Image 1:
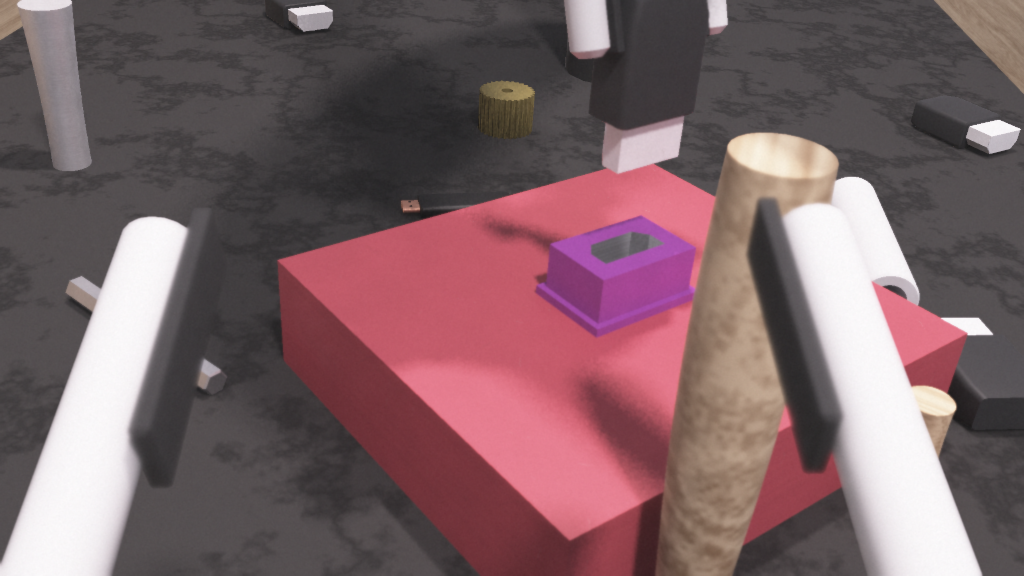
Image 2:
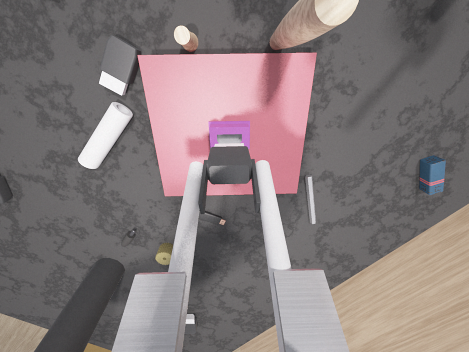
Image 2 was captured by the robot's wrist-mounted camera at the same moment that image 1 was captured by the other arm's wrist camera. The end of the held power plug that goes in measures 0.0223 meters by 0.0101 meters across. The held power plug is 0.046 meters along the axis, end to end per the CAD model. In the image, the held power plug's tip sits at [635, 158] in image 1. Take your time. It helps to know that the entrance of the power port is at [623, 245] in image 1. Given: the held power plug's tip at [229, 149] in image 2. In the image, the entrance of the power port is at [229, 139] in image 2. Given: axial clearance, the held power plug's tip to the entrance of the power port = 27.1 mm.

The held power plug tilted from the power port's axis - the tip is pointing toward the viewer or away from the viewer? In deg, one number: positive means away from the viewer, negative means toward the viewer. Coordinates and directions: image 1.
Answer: 0

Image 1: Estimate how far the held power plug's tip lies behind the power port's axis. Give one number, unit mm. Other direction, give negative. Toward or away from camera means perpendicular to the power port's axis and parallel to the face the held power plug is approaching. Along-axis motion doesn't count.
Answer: 0.0
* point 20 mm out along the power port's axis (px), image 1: [632, 182]
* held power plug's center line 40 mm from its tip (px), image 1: [654, 13]
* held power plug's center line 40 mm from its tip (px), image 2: [229, 170]
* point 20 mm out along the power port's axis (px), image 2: [229, 146]
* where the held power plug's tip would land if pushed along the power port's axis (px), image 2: [229, 139]
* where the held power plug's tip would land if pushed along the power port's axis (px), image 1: [623, 245]
